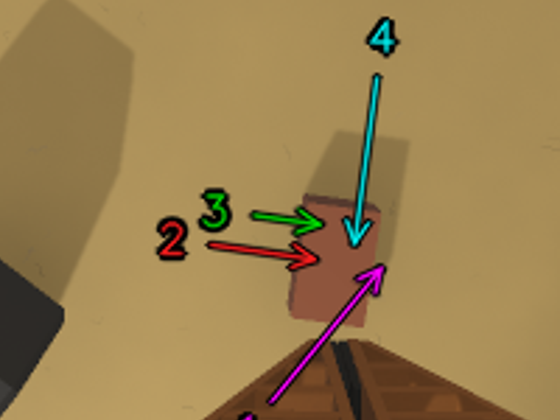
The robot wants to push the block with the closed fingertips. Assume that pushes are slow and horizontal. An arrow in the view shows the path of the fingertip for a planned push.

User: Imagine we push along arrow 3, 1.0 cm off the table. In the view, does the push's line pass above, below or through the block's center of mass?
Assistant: Above it

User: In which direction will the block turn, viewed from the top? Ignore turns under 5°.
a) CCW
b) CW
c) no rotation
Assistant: b
